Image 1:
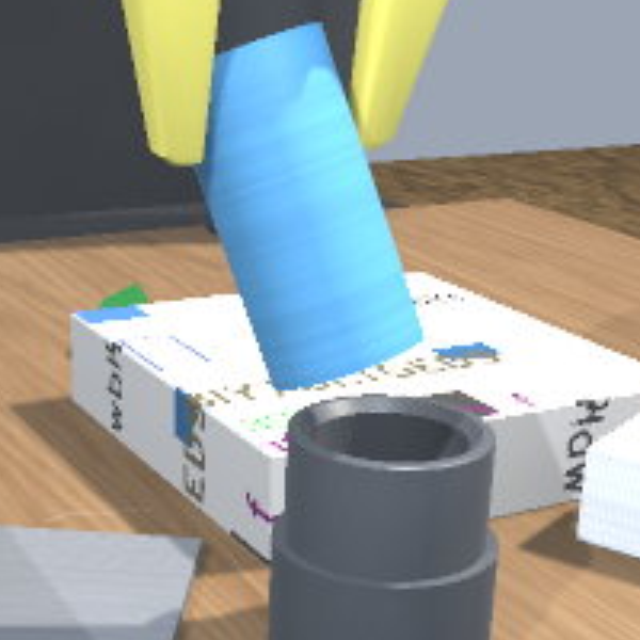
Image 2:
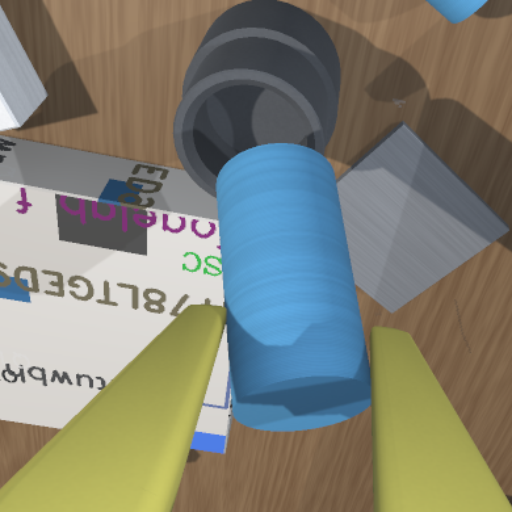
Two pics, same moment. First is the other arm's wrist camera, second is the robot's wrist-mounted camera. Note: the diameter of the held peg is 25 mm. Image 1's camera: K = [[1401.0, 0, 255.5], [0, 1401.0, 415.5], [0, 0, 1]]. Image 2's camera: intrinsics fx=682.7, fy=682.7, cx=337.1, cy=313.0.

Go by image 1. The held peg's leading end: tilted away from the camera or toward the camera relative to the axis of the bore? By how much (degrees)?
7° toward
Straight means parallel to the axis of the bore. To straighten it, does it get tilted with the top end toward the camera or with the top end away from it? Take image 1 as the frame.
Top toward
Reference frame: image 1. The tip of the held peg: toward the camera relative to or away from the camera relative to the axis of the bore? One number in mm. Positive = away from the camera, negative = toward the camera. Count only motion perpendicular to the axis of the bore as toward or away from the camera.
-3
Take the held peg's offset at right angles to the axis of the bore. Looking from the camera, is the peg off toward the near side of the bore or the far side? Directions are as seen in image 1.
Near side
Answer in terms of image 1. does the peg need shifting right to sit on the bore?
yes
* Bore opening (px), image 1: (391, 427)
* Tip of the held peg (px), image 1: (348, 361)
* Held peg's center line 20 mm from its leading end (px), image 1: (306, 239)
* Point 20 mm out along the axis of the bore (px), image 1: (398, 307)
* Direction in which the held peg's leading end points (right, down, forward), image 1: [0.33, 0.93, 0.18]
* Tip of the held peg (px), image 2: (276, 185)
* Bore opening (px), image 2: (248, 144)
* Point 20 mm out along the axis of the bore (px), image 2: (234, 192)
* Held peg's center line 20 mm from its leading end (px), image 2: (286, 264)
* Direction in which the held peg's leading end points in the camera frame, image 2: [-0.14, -0.87, 0.48]
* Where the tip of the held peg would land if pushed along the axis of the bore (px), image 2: (282, 158)
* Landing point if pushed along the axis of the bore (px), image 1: (344, 431)
